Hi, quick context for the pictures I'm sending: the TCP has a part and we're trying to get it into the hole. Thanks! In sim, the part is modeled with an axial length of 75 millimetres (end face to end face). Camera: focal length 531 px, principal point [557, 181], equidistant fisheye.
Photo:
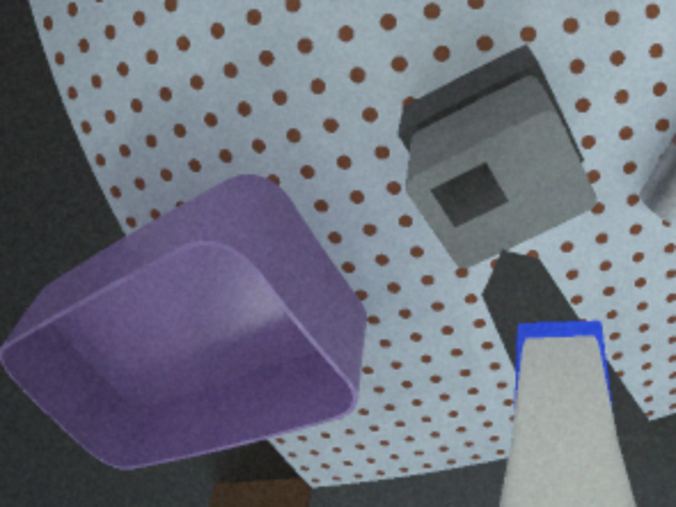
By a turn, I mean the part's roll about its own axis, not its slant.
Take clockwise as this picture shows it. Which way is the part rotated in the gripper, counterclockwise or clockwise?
Clockwise

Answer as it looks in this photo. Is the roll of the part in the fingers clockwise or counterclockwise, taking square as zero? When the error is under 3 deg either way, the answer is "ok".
Clockwise

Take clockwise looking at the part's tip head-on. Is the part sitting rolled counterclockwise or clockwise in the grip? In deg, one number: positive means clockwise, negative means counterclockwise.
-31
